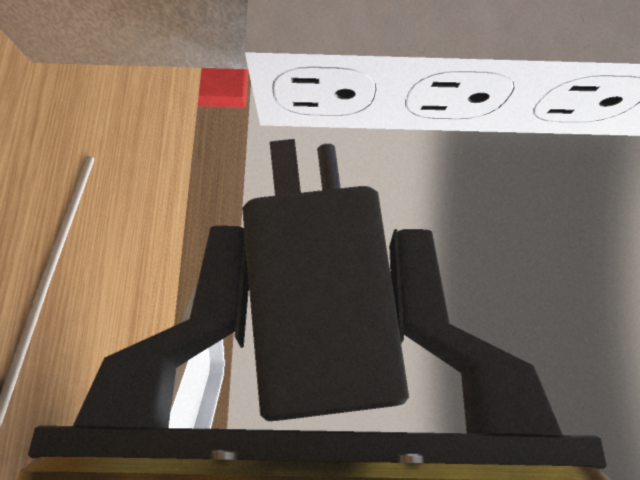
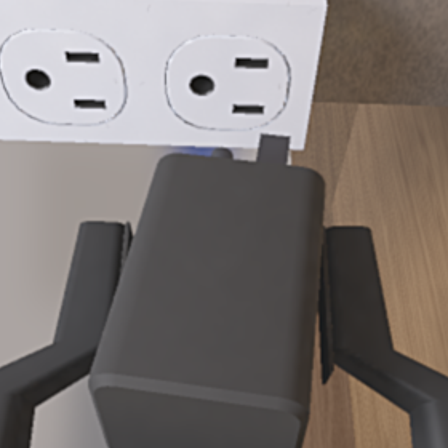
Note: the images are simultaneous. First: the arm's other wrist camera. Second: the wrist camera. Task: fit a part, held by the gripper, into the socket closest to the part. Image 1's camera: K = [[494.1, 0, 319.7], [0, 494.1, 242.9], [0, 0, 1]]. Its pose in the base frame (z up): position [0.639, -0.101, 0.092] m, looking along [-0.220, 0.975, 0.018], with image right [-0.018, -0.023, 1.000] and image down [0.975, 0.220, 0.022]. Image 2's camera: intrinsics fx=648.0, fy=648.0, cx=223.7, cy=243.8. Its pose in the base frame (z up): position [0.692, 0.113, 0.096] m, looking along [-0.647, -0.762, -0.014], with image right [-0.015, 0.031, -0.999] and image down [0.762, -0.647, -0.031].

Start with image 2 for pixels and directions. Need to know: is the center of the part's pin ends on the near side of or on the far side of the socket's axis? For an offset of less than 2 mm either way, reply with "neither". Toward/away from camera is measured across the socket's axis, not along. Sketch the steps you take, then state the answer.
Image 2: leading end at (249,156), socket at (227,86)
Image 1: leading end at (303,148), socket at (324,93)
Let g be the gap along the axis, d the offset away from image 2's camera, and s the offset to the right in image 2
s ≈ 5.0 mm
In image 2 it looks 14.6 mm out along the axis: 0.59 g + 0.81 d - 0.02 s = 14.6
In image 1 it looks 13.9 mm out along the axis: 0.87 g - 0.49 d + 0.01 s = 13.9
Solving: g = 18.5 mm, d = 4.6 mm
Answer: Far side
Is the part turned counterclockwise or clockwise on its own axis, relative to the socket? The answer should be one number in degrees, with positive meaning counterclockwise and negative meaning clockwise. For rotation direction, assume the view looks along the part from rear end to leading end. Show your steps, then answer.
Across its leading end, its midline runs from (212,152) to (287,160)
Matched to the socket, that would run from (212,151) to (287,161)
So it's rolled about 1° counterclockwise
Answer: 1
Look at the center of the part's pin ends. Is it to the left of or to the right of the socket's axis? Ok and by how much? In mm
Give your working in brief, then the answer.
Leading end at (249,156), socket at (227,86)
Gap along the axis ≈ 18.6 mm
Pushed straight in, it lands at (248,103)
Its miss has a component of 21.4 px right
Scale that way ≈ 4.32 px/mm
Offset = 21.4 / 4.32 = 5.0 mm
Answer: 5.0 mm right
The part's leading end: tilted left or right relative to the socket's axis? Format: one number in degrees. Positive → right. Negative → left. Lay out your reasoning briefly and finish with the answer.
Leading end at (249,156)
50 mm back along its center line: (212,357)
If it were straight, that would be at (253,359)
The difference has a component of 40.6 px left
At about 6.01 px/mm, that's 40.6 / 6.01 = 6.8 mm
Its rear end leans asin(6.8 / 50) = 8° that way, so its leading end points right
Answer: 8
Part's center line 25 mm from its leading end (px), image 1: (314,241)
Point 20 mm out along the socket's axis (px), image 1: (322,161)
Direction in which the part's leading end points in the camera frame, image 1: [-0.12, -0.97, 0.22]
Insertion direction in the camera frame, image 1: [0.02, -0.98, 0.22]
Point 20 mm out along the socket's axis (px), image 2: (226,144)
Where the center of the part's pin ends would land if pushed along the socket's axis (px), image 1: (305,84)
